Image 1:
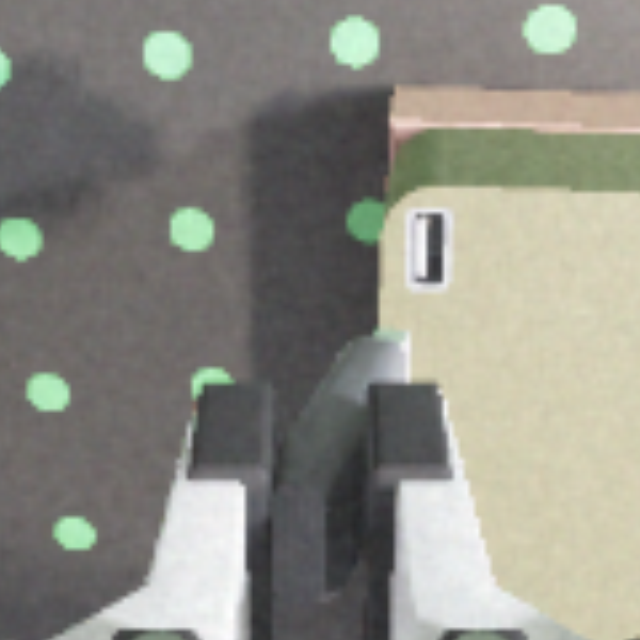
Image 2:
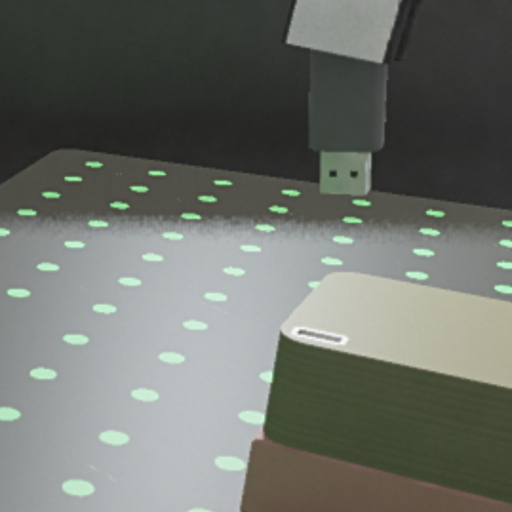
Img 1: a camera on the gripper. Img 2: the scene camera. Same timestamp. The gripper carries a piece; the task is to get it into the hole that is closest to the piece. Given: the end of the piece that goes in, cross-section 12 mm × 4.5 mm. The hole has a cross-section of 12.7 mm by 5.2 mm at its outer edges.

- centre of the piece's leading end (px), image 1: (392, 370)
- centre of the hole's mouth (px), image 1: (428, 249)
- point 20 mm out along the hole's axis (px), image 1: (425, 300)
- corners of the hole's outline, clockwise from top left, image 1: (413, 213), (445, 214), (442, 284), (411, 283)
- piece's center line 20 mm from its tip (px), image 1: (360, 429)
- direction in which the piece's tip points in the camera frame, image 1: [0.24, -0.23, 0.94]
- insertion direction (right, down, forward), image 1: [0.10, -0.36, 0.93]
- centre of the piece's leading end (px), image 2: (344, 191)
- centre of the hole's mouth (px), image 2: (319, 335)
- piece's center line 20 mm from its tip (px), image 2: (346, 117)
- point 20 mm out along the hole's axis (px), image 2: (332, 268)
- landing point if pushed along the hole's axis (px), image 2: (315, 340)
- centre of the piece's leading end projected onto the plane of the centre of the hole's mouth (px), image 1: (404, 248)
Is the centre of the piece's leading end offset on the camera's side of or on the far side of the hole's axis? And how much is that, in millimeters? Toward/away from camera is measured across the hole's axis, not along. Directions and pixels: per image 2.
4 mm to the camera's side
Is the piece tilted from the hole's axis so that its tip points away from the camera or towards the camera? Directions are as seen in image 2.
away
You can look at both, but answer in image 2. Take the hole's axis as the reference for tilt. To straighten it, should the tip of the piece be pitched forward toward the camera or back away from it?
The tip should be pitched forward toward the camera.
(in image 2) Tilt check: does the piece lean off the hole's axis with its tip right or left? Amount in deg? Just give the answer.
9° right
